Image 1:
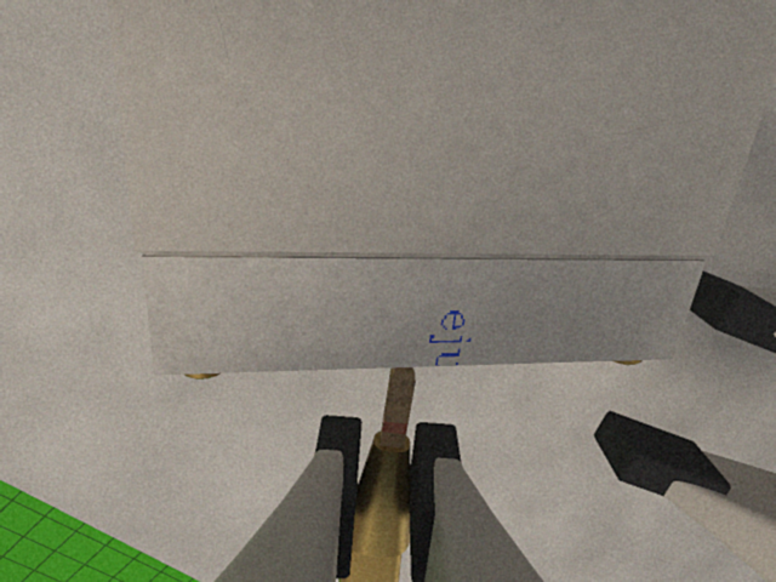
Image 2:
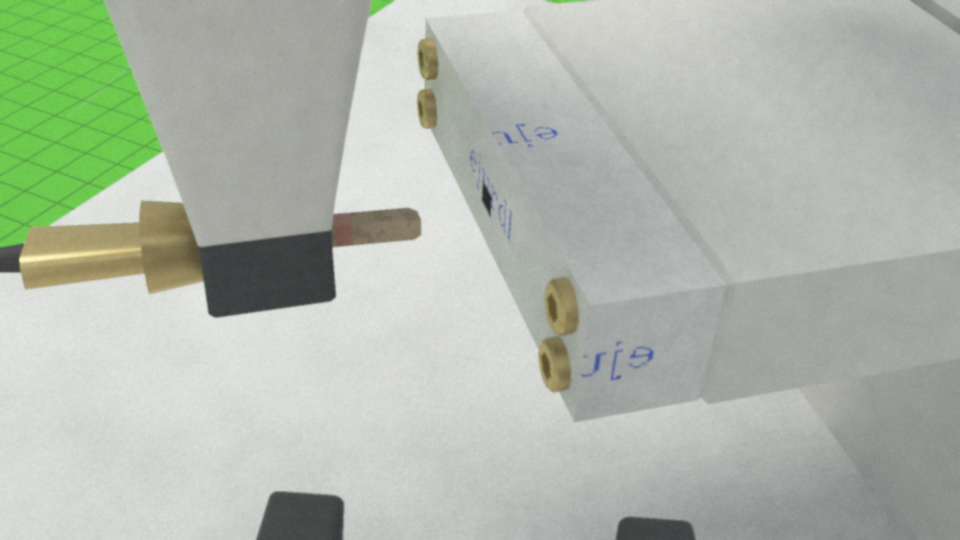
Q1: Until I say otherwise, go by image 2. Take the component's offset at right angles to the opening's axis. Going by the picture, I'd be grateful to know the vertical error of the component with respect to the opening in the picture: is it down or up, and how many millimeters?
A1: Down, 2 mm

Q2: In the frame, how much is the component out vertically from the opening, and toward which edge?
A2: 2 mm, toward the bottom edge

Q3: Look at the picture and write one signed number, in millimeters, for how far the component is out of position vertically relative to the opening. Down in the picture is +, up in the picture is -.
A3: +2 mm

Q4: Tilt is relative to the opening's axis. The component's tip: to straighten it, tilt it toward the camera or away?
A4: Away, by 2°.

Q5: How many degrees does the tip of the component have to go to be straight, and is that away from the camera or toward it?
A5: 2°, away from the camera

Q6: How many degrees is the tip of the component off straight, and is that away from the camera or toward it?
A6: 2°, toward the camera

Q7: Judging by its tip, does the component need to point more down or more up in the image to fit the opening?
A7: up

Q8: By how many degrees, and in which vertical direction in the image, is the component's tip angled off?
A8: 2° down

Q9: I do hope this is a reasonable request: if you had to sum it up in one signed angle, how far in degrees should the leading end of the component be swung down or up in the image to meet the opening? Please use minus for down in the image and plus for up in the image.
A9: +2°

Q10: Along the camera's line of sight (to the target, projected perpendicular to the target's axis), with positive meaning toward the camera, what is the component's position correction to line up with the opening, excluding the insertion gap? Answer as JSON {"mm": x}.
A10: {"mm": 2}
